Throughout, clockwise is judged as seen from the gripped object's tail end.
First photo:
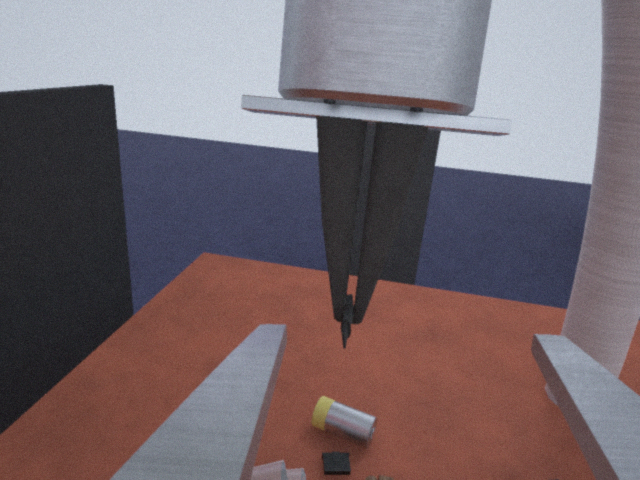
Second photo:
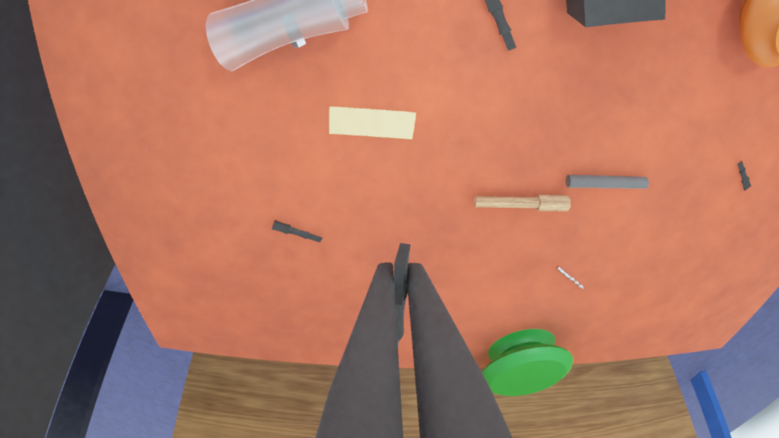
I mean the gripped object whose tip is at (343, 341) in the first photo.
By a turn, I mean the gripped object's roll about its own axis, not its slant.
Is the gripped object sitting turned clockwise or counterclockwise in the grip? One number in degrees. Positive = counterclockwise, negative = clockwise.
-12
